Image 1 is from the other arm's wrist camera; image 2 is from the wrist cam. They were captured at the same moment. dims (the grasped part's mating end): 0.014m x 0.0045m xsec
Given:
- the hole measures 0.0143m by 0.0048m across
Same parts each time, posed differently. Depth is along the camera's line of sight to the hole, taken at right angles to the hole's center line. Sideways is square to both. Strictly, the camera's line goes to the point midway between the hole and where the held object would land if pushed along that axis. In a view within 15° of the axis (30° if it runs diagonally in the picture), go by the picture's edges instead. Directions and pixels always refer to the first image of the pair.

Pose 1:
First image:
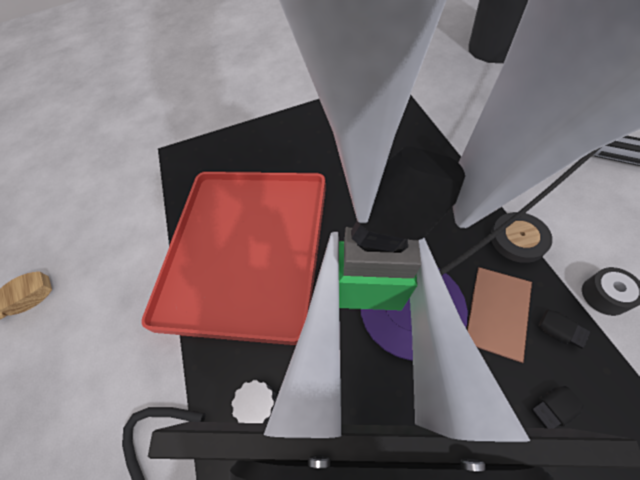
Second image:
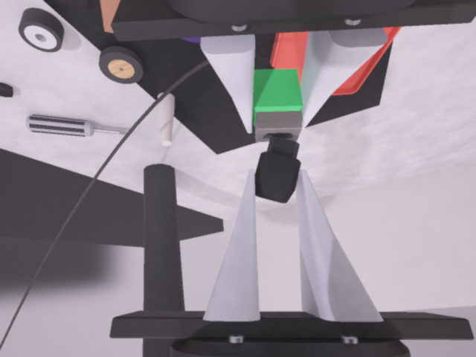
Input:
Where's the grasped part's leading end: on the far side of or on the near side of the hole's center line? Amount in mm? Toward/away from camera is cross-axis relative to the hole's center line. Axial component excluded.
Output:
Near side, 2.2 mm
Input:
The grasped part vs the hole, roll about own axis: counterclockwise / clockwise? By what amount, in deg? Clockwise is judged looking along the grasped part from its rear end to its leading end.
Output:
Counterclockwise, 1.4°
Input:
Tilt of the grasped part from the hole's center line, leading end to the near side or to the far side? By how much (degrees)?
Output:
Near side, 12.9°
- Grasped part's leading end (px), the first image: (375, 242)
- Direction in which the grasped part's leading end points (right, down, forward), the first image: [-0.30, 0.57, 0.76]

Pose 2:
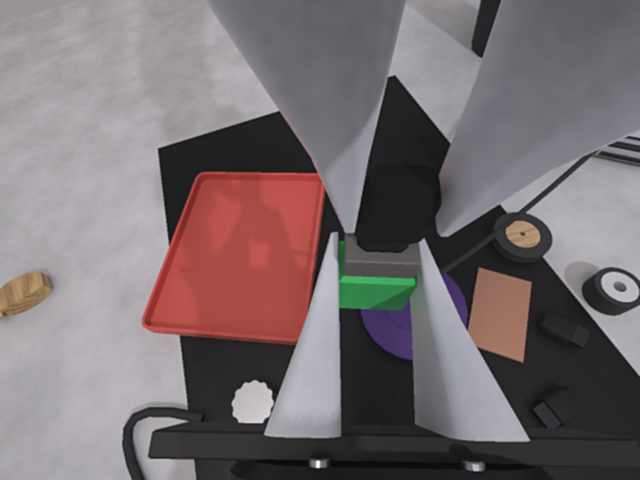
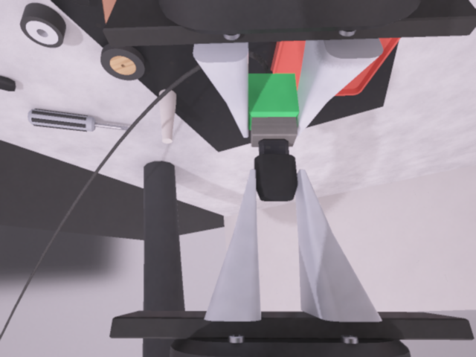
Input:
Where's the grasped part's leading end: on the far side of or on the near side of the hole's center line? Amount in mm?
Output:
0.0 mm
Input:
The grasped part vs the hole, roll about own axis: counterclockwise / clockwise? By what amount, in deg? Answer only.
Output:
0.0°
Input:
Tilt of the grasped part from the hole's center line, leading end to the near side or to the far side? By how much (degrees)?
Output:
0.0°
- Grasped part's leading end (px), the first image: (382, 244)
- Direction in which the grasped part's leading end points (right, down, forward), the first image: [0.01, 0.49, 0.87]

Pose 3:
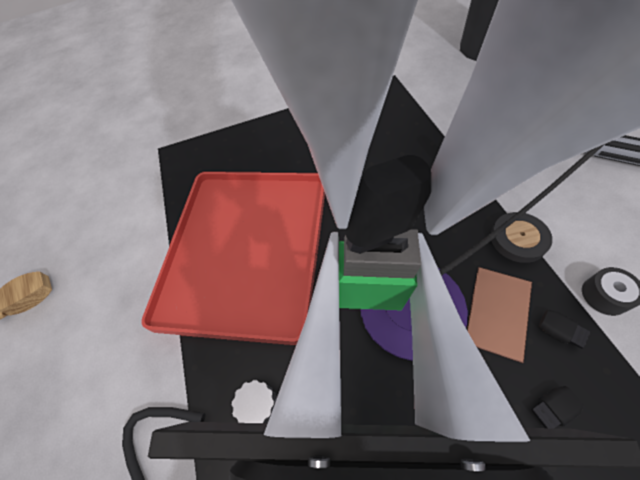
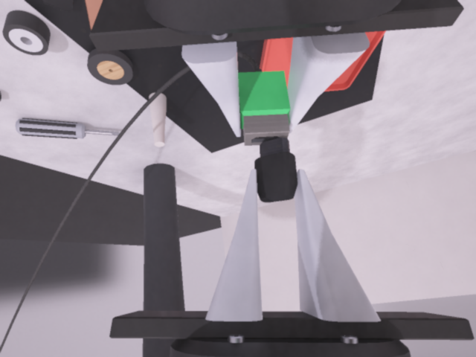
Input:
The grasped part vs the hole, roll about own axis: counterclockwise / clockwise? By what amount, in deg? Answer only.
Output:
Counterclockwise, 26.7°
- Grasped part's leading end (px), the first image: (371, 241)
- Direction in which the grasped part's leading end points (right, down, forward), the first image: [-0.05, 0.49, 0.87]

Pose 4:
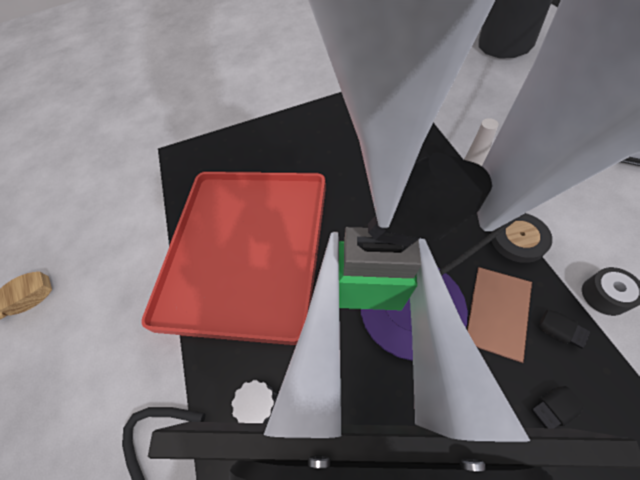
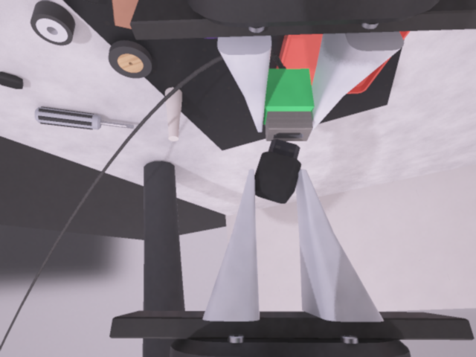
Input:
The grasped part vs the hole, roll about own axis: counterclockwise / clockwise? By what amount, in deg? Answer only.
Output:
0.0°
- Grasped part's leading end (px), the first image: (391, 236)
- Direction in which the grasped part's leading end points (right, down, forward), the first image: [-0.30, 0.43, 0.85]

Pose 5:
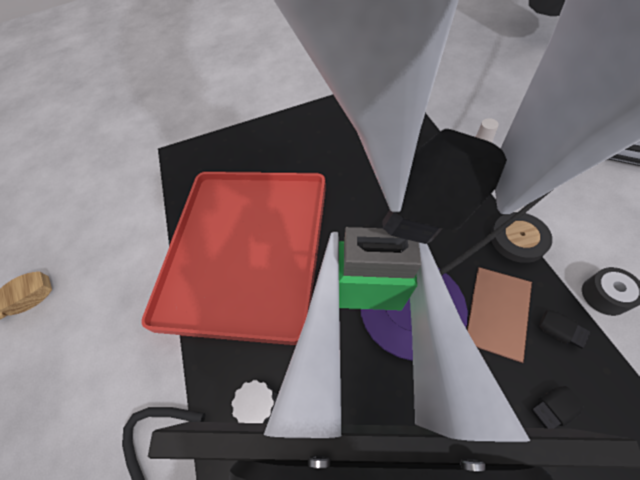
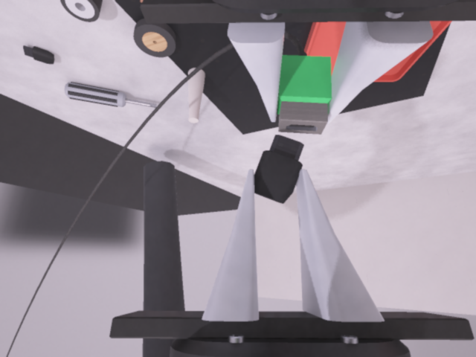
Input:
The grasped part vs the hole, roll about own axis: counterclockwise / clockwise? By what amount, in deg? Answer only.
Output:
Clockwise, 2.4°
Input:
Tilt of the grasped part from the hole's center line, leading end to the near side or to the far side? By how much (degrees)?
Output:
Near side, 15.6°
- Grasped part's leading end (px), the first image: (407, 234)
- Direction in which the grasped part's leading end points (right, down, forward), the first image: [-0.28, 0.61, 0.74]
